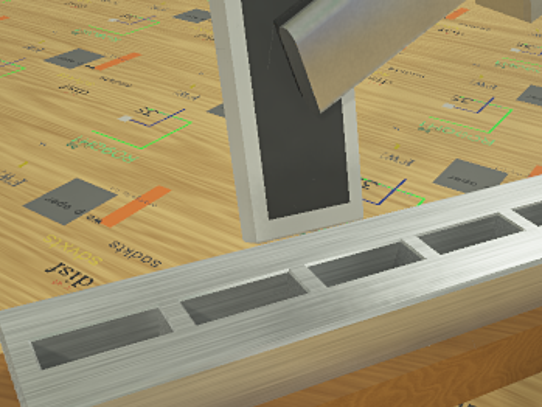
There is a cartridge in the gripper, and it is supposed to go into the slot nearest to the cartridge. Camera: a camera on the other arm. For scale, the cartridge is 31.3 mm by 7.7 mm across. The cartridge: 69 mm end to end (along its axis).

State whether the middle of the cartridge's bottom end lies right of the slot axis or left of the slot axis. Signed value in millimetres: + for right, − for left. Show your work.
Lower end at (304, 231), slot at (245, 295)
Gap along the axis ≈ 21.1 mm
Pushed straight in, it lands at (294, 297)
Its miss has a component of 49.1 px right
Scale that way ≈ 3.58 px/mm
Offset = 49.1 / 3.58 = 13.7 mm
=> 13.7

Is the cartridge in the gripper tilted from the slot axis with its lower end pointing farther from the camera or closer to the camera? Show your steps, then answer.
If it were straight, the cartridge would be seen about 59° from end-on
It's seen about 82° from end-on
Its rear end leans 82 - 59 = 23° farther from the camera, so its lower end points closer to the camera
=> closer
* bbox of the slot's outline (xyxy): [179, 270, 308, 323]
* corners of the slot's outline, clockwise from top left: (179, 299), (288, 270), (308, 291), (196, 323)
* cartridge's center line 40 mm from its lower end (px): (285, 57)
